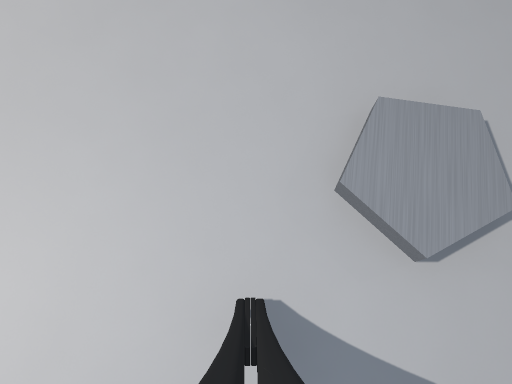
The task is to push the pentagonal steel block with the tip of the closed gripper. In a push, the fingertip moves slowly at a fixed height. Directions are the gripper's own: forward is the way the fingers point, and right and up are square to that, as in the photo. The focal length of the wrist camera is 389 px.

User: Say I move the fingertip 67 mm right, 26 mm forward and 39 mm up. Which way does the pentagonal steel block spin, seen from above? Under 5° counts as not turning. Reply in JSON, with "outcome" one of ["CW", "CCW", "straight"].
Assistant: {"outcome": "straight"}

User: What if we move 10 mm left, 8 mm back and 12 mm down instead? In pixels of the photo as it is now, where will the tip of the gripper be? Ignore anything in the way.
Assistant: [225, 343]

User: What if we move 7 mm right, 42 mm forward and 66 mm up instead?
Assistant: [263, 129]

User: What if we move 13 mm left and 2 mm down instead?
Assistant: [219, 309]
